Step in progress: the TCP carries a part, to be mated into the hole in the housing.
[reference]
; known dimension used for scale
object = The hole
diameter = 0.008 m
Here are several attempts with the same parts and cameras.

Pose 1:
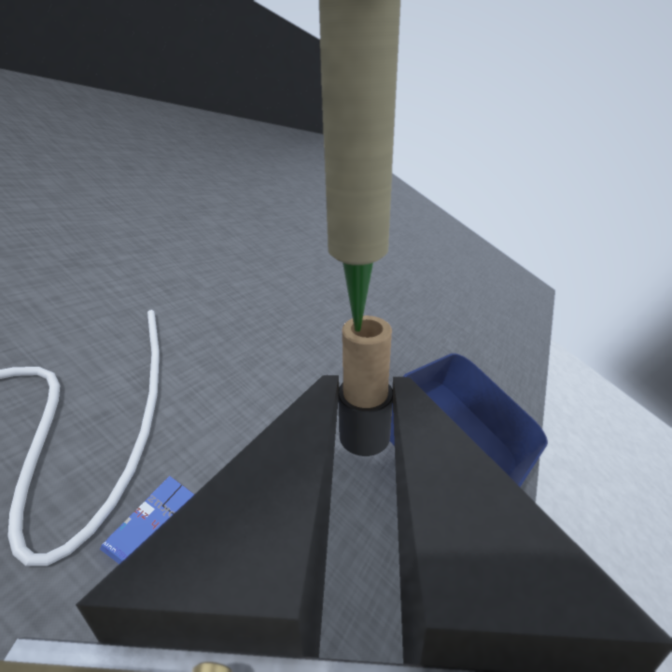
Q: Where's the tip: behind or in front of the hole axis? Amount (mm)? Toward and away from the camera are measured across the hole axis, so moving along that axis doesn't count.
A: 1 mm in front
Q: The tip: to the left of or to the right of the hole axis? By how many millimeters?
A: 2 mm left
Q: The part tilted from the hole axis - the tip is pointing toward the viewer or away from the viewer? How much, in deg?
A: 0 degrees
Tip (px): [357, 330]
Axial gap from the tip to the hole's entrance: 0 mm

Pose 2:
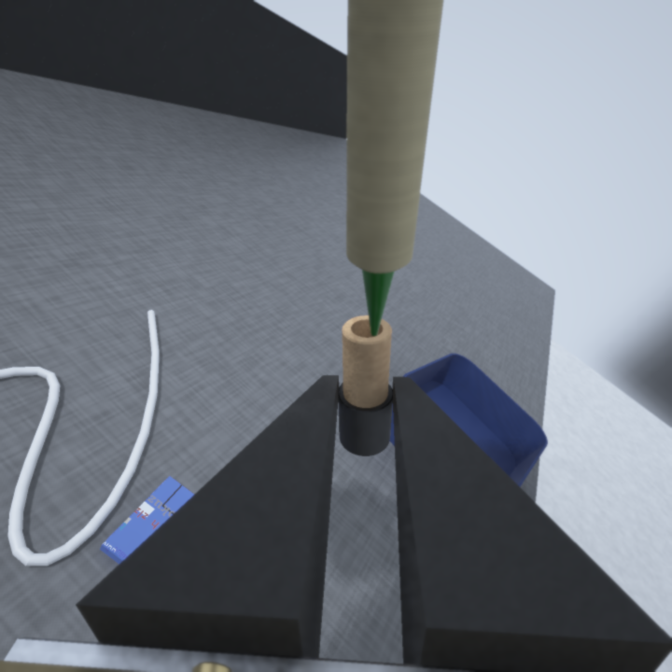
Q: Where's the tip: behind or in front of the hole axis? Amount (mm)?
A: 6 mm in front
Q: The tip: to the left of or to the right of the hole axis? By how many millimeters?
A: 2 mm right
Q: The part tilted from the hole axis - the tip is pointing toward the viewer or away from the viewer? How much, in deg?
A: 6 degrees away
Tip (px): [374, 334]
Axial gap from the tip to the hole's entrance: 3 mm

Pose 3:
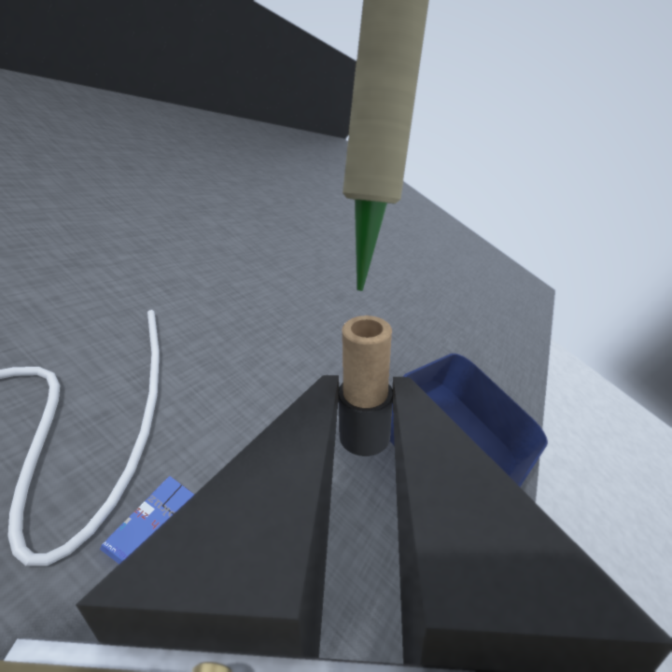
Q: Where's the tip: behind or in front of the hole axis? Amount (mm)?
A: 2 mm behind
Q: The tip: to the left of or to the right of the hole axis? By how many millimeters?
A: 2 mm left
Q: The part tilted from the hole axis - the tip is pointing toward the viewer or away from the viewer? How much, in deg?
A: 20 degrees toward
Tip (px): [359, 290]
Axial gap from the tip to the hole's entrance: 10 mm

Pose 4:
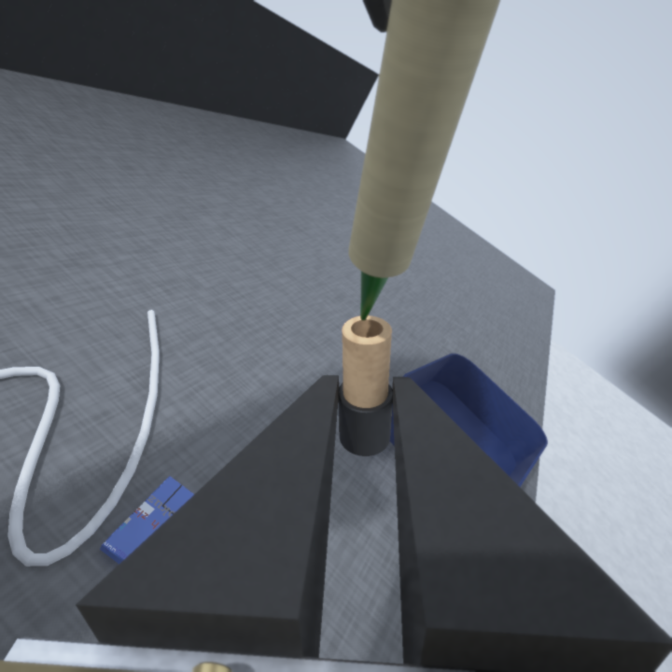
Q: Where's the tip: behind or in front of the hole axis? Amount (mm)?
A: 1 mm behind
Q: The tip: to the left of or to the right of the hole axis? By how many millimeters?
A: 1 mm left
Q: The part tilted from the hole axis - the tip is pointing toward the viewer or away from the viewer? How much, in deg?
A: 18 degrees away
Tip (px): [363, 318]
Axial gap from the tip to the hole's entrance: 2 mm

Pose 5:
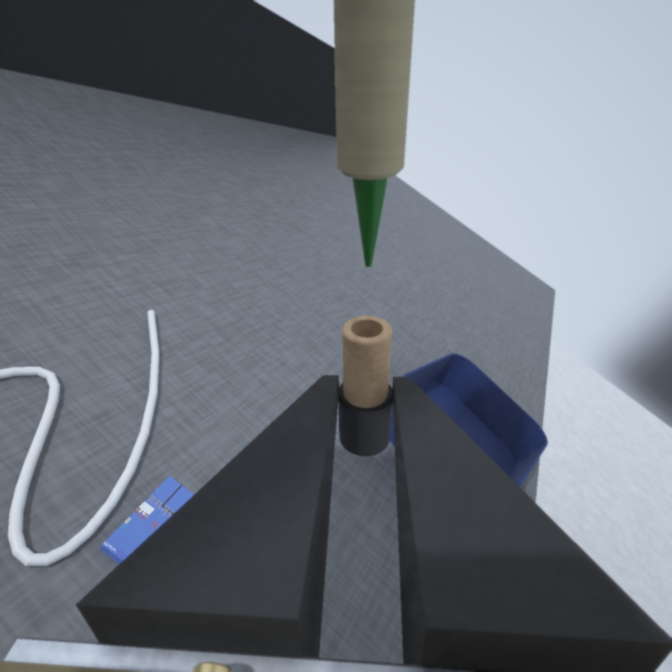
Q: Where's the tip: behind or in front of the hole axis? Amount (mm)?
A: 0 mm
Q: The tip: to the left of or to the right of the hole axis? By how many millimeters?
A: 0 mm
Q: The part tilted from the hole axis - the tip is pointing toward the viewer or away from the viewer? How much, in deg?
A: 0 degrees
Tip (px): [368, 265]
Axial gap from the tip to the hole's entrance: 17 mm

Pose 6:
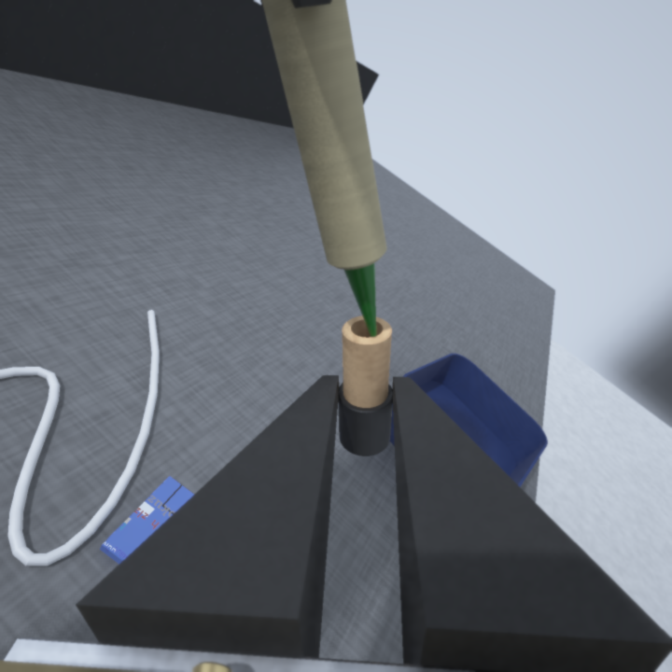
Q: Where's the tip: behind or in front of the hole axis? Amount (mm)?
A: 3 mm in front
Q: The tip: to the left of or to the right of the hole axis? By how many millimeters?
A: 2 mm right
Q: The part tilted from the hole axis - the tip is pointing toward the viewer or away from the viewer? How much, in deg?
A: 2 degrees toward
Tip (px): [373, 335]
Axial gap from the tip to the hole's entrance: 0 mm

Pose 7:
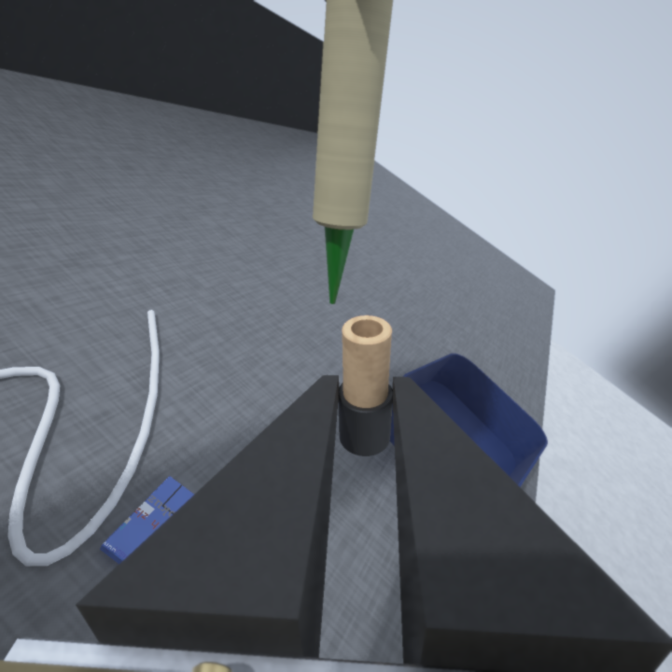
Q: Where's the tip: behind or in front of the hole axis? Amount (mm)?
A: 8 mm behind
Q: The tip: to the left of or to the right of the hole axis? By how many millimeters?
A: 9 mm left
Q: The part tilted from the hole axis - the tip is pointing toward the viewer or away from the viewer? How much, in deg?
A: 10 degrees toward
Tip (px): [332, 303]
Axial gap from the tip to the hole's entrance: 2 mm

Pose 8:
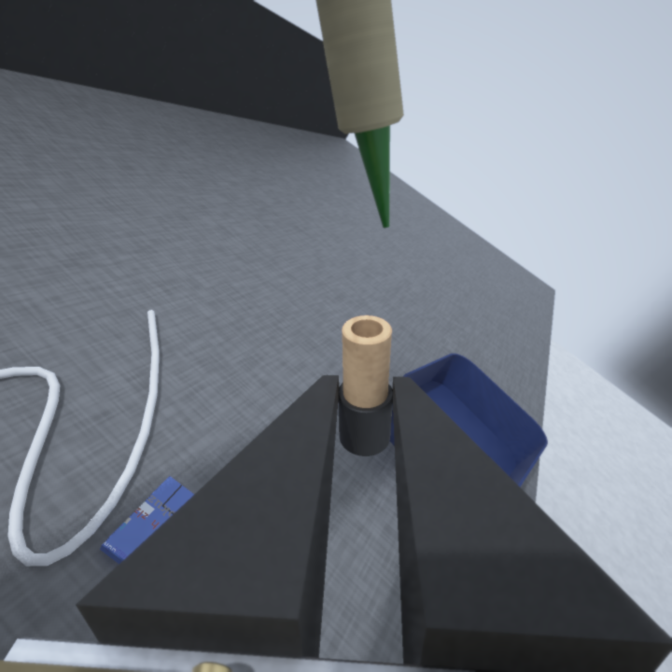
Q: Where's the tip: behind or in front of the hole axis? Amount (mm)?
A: 5 mm behind
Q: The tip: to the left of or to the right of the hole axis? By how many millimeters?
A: 4 mm right
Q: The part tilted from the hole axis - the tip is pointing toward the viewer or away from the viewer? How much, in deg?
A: 5 degrees toward
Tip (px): [386, 226]
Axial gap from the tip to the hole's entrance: 25 mm
